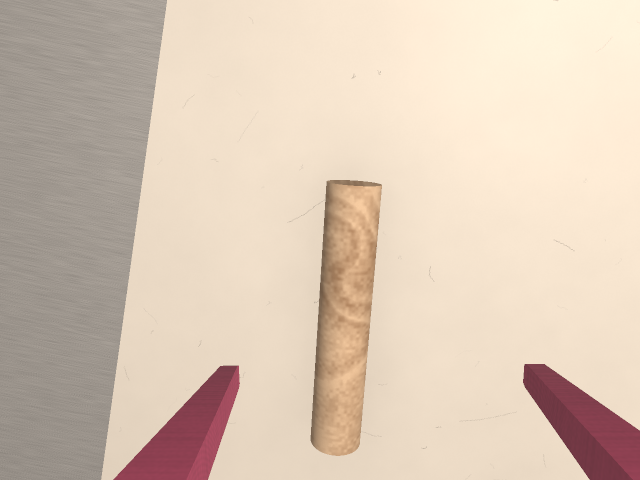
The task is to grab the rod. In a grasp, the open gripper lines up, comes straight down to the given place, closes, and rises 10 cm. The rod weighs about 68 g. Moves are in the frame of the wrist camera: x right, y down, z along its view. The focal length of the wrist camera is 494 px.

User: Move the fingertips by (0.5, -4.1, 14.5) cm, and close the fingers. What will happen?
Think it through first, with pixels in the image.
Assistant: Open fingertips: (295, 220) and (418, 218)
Their height above the table: 3.3 cm
Way in: clear.
Between the pads: nothing. They close 0.2 cm short of it.
Answer: The fingers miss it, and close on air.

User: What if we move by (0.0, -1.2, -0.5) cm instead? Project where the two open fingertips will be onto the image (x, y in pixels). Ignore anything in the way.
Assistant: (235, 327) and (532, 324)

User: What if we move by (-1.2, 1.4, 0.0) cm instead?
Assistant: (188, 435) and (471, 435)

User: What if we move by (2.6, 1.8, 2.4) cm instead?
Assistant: (348, 415) and (584, 414)

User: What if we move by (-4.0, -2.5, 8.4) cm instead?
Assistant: (172, 255) and (333, 253)

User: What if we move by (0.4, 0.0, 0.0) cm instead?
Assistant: (256, 374) and (541, 373)

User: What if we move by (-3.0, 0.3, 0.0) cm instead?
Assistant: (107, 389) and (390, 388)
